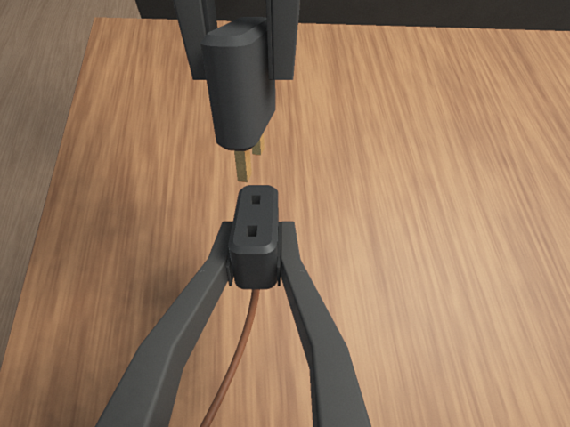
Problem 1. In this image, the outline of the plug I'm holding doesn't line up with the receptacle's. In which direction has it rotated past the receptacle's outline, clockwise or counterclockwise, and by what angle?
Clockwise, 10°.
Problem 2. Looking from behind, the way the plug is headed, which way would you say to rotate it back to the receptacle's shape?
Counterclockwise.
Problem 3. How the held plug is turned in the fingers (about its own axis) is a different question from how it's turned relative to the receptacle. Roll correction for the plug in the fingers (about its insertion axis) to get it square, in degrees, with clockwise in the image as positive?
-10°
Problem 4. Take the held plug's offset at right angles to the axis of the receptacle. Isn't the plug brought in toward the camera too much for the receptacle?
No
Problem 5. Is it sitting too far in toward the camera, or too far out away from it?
Too far out away from it
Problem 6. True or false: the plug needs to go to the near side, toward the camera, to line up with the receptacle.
True
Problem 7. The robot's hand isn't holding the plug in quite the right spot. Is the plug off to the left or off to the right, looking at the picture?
It's off to the right.
